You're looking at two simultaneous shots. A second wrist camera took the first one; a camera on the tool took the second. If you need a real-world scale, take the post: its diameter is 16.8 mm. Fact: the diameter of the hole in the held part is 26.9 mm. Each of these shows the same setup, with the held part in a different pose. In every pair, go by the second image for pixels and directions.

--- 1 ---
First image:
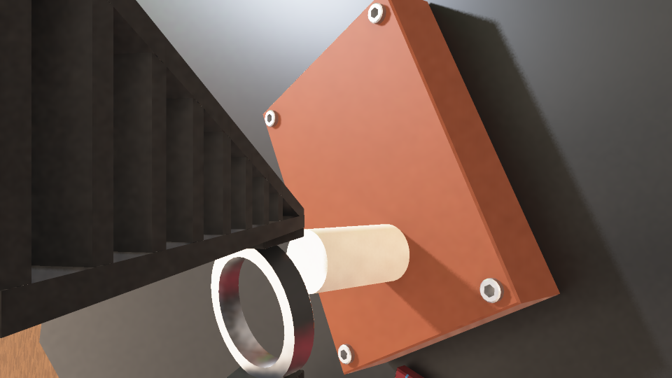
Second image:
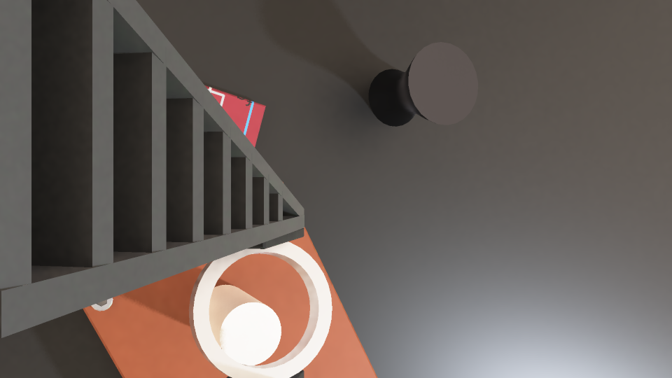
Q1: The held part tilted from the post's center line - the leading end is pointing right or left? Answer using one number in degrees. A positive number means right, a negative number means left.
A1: 0

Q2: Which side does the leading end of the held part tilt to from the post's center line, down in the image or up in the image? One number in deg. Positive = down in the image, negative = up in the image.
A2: 9

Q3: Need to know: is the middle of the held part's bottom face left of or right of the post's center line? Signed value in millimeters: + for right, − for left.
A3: -2
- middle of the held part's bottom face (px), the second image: (258, 308)

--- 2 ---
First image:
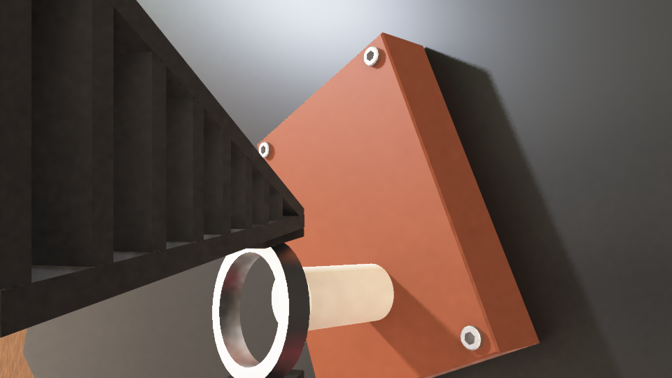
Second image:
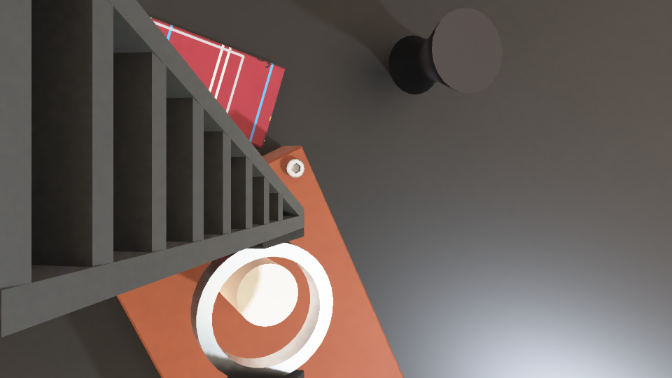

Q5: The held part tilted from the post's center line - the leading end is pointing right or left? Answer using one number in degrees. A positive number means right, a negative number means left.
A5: -3

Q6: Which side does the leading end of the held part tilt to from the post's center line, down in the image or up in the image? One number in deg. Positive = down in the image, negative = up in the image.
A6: -4

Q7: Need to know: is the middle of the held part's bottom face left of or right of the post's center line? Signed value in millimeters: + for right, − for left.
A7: -5
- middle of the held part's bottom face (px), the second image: (259, 305)

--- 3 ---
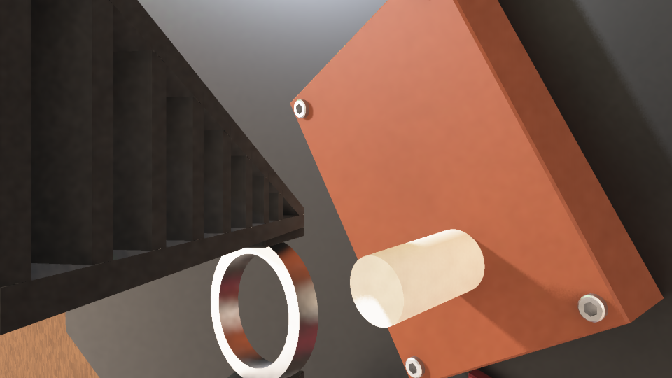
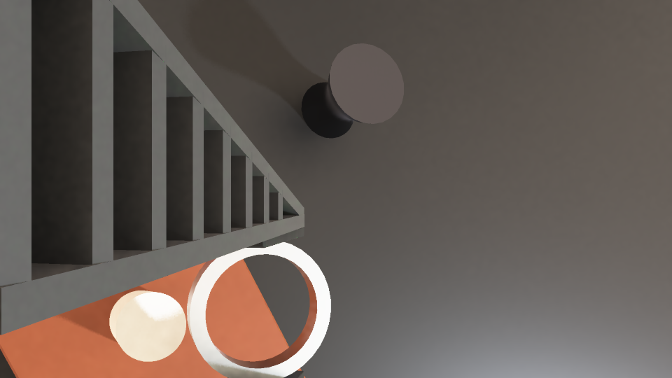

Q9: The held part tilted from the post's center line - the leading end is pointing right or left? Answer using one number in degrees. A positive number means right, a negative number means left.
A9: 3

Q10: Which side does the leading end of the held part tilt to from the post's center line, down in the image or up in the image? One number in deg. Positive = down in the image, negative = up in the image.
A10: -8

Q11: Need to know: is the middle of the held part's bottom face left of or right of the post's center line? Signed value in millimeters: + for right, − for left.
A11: 23
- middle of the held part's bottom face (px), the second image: (257, 306)
